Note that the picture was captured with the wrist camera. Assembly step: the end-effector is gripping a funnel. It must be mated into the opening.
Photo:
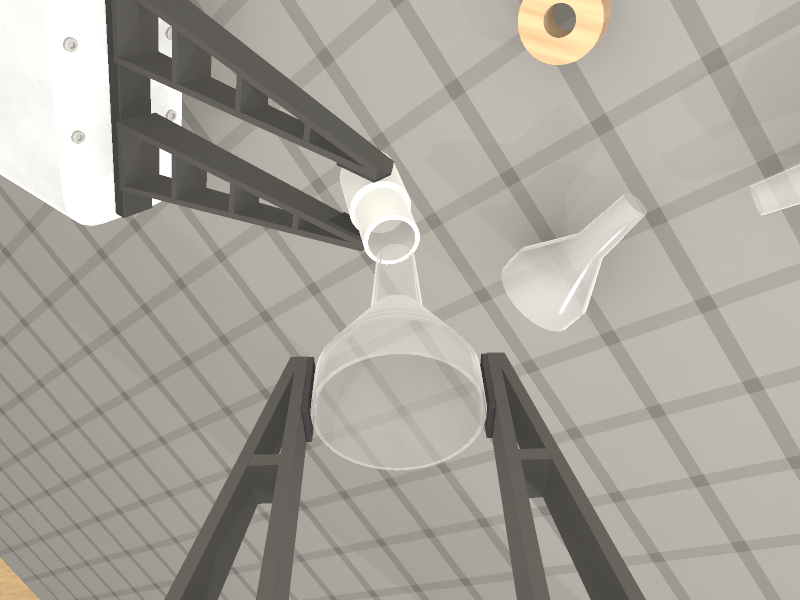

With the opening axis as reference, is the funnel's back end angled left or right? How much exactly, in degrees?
left, 10 degrees
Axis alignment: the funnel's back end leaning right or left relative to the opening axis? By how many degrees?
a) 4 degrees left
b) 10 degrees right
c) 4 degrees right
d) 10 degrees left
d
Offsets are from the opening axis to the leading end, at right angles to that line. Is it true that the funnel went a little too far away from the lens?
No
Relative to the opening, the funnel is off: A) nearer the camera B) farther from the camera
A
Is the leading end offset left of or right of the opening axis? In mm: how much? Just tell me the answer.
left, 0.9 mm
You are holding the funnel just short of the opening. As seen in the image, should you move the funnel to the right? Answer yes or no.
Yes
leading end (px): [395, 259]
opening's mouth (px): [391, 240]
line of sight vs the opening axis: 34 degrees
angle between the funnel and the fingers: 0 degrees
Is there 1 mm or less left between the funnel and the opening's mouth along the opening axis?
no
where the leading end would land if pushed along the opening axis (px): [380, 218]
